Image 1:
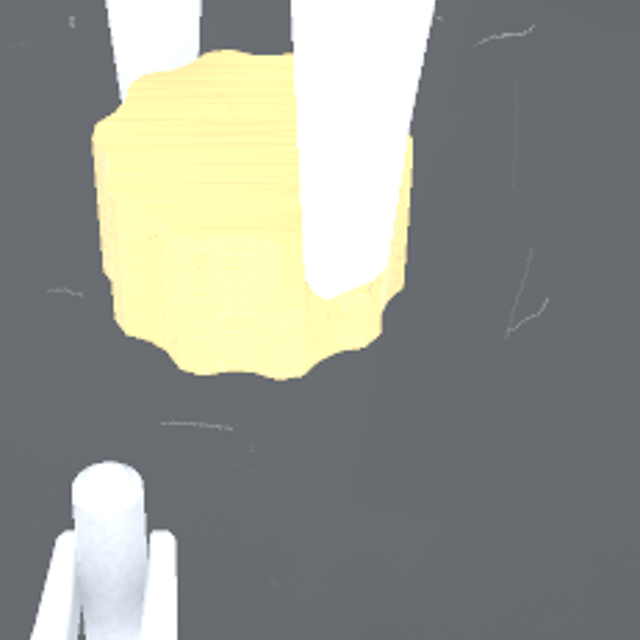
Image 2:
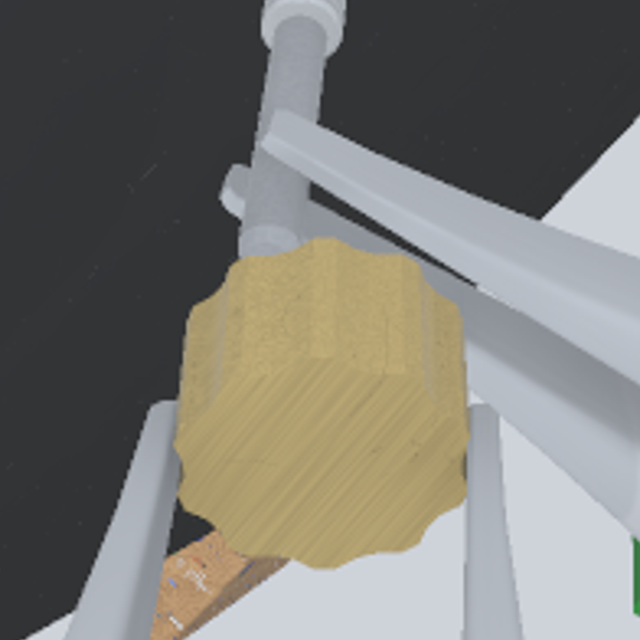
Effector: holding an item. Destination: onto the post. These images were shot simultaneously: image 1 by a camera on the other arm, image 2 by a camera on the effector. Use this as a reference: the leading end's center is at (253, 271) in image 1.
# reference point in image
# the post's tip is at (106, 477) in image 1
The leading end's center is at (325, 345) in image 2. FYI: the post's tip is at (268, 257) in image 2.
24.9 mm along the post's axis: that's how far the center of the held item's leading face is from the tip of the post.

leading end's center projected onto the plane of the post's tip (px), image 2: (343, 172)
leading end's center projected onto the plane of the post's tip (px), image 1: (254, 483)
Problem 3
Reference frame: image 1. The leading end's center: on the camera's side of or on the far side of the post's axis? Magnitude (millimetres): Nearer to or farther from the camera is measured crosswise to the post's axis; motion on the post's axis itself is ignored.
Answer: camera's side, 1.7 mm
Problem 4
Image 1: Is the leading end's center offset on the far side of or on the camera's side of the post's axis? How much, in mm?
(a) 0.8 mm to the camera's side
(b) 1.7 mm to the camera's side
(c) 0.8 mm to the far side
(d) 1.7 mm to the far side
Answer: b
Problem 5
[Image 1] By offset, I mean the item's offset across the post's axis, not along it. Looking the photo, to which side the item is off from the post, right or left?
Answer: Right
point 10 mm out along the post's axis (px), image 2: (258, 324)
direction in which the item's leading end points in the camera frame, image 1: [0.00, 0.79, 0.61]
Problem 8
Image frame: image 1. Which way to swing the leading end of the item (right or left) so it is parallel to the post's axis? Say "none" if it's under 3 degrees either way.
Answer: none
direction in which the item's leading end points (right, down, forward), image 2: [-0.05, -0.54, 0.84]
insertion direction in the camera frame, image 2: [0.00, -0.50, 0.86]
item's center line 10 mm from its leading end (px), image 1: (252, 177)
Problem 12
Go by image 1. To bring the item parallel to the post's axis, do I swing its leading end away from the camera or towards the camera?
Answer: towards
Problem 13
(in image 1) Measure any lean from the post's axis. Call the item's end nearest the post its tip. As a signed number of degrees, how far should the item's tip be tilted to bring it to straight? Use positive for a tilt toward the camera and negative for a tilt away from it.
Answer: +3.7°
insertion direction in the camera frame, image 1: [0.00, 0.83, 0.56]
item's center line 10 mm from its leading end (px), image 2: (324, 431)
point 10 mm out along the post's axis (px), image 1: (100, 397)
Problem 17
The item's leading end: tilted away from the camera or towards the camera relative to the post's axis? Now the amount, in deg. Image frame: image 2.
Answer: towards, 1.7 degrees
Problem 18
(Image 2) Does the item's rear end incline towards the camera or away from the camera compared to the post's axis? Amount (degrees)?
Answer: away, 1.7 degrees
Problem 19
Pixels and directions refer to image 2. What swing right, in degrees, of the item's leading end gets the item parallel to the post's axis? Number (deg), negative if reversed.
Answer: 3.3
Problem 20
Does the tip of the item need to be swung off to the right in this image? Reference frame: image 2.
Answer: Yes.
